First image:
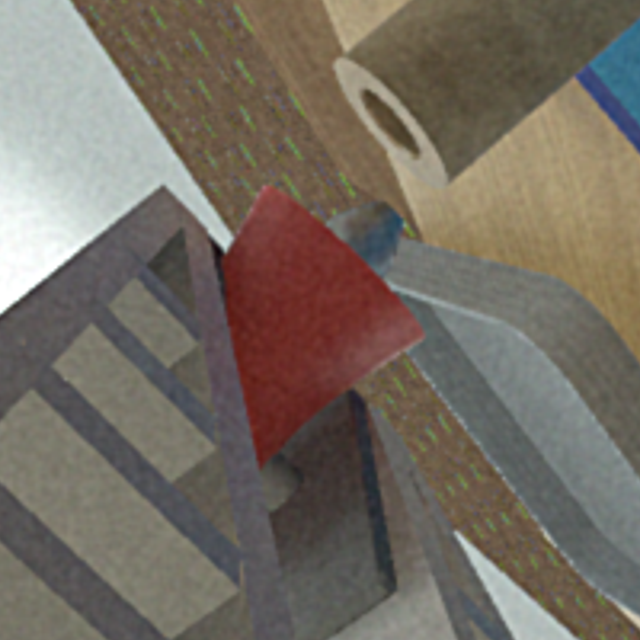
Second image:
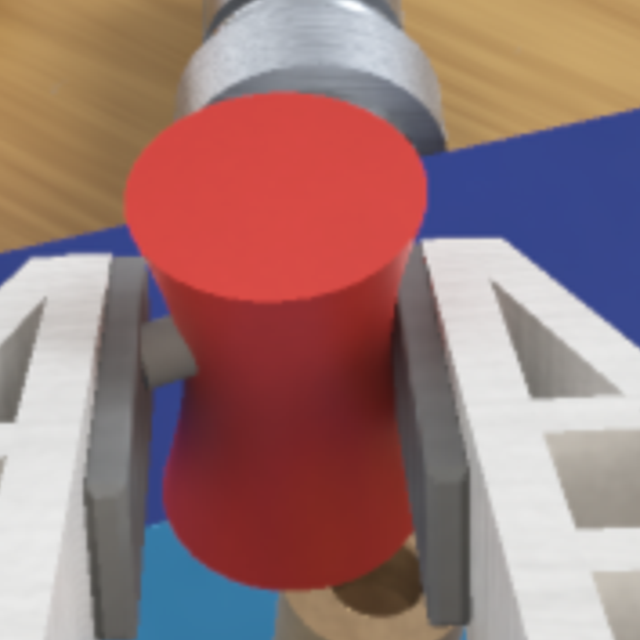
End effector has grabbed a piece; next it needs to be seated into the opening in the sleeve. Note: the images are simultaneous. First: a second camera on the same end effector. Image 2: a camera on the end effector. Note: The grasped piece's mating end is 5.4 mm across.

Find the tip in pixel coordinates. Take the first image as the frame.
(392, 211)
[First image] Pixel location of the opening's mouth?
(390, 124)
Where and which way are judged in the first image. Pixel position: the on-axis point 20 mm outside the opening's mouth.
(163, 314)
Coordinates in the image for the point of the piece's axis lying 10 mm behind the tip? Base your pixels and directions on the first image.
(291, 317)
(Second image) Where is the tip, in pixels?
(298, 535)
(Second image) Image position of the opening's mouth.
(376, 573)
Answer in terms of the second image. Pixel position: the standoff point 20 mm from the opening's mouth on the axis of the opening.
(411, 343)
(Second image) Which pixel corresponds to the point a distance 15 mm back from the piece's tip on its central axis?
(286, 361)
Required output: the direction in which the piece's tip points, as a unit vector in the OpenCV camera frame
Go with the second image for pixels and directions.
[0.05, 0.75, 0.66]
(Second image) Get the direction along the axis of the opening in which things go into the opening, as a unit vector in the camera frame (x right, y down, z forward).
[-0.06, 0.76, 0.65]
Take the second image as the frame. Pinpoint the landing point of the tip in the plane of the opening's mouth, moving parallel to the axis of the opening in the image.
(294, 571)
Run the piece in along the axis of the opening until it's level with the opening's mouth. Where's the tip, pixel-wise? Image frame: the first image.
(429, 179)
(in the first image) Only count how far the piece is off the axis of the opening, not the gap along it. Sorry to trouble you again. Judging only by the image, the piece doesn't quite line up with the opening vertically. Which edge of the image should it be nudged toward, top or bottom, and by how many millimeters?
Top, 4.6 mm
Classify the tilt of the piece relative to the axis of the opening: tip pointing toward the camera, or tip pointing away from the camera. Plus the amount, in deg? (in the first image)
toward, 2°
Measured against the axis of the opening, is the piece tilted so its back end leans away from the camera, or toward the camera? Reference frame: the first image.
away
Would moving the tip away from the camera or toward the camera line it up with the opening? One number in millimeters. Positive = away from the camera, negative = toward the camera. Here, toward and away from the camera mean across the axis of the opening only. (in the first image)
-1.6
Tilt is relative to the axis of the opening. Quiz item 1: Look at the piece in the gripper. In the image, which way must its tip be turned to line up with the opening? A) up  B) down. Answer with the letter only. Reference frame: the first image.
B
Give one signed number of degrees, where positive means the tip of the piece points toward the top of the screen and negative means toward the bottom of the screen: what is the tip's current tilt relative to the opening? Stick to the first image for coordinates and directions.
6
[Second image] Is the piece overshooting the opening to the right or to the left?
left
